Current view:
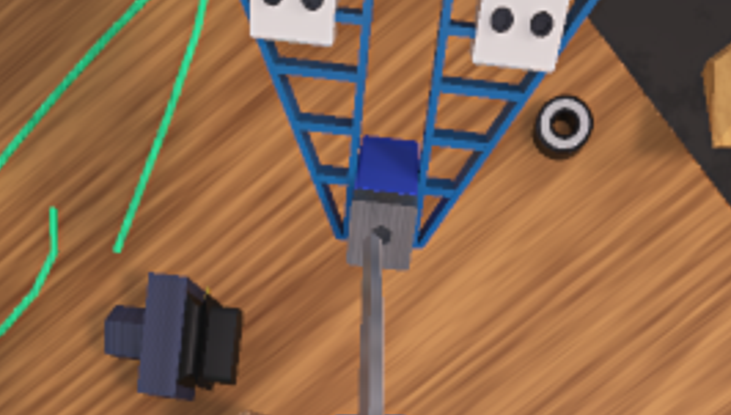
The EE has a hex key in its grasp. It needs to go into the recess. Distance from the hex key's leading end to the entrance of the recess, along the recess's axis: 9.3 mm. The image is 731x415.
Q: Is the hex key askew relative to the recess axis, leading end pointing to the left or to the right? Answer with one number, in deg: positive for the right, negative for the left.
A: -2.5
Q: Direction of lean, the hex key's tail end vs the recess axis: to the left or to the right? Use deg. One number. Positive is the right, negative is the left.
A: +2.5
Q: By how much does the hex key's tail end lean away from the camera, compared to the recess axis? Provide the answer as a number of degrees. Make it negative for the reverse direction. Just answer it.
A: +0.2
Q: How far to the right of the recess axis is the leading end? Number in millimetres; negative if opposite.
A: -1.6
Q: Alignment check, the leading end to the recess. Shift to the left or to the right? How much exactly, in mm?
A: right, 1.6 mm
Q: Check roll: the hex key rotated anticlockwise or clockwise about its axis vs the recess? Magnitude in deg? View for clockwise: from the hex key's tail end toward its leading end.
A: Hard to tell from this view: probably between 12.0° clockwise and 23.0° anticlockwise. I'd look again from closer, or from another side.
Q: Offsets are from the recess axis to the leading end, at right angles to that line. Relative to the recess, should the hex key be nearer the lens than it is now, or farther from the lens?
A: Farther
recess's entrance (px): (381,236)
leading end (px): (372,243)
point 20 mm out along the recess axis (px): (376,281)
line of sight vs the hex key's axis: 26.1°
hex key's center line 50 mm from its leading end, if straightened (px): (358,381)
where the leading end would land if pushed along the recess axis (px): (374,223)
